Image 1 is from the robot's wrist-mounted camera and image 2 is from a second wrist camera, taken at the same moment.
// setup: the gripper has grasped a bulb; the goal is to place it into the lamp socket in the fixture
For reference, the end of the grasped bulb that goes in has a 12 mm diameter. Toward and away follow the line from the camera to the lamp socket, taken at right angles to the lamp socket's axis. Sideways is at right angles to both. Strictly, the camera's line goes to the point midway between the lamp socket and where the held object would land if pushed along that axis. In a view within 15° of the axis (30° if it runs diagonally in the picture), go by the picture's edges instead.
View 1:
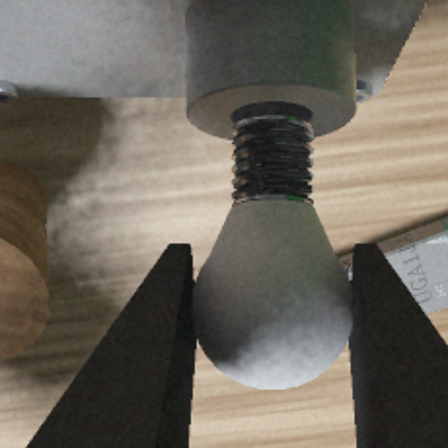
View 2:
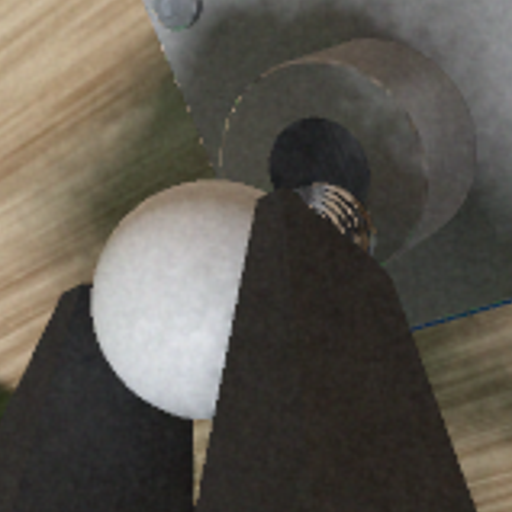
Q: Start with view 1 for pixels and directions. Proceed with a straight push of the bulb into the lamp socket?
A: No. Move the bulb 7 mm further from the camera. Then push it straight in.
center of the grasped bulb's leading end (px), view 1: [272, 127]
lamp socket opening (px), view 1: [271, 116]
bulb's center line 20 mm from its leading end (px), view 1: [272, 265]
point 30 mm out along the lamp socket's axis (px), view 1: [276, 313]
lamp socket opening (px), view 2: [318, 171]
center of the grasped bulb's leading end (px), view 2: [328, 233]
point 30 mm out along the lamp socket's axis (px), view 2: [177, 241]
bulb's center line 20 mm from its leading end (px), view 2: [241, 282]
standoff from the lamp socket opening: 4 mm
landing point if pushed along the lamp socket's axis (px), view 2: [343, 224]
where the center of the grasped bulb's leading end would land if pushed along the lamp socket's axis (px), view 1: [271, 100]
